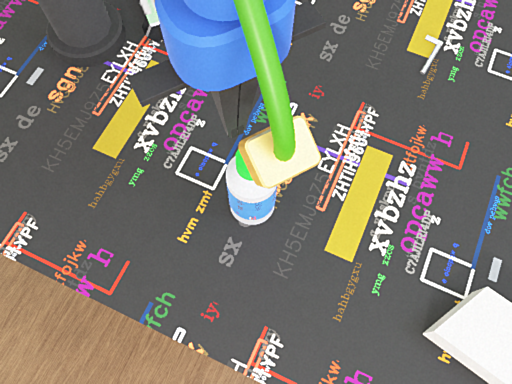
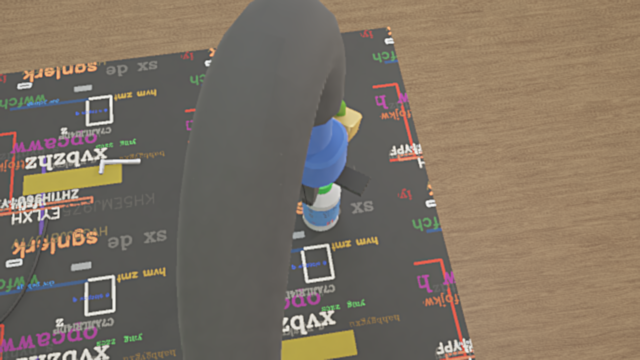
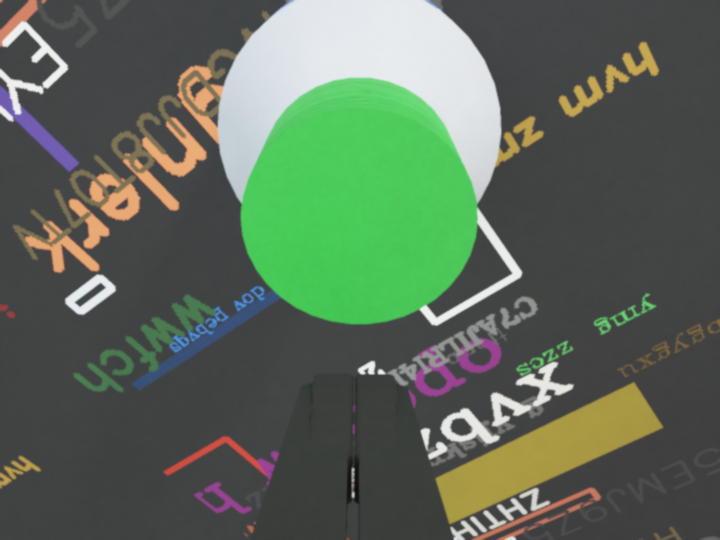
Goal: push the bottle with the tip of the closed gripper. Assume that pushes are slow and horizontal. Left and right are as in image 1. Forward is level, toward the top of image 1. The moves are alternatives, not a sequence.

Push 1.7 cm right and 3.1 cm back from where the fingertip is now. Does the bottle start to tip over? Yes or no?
Yes

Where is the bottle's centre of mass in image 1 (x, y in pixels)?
(252, 186)

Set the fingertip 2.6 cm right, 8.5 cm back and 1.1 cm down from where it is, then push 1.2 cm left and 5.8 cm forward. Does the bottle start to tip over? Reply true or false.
true
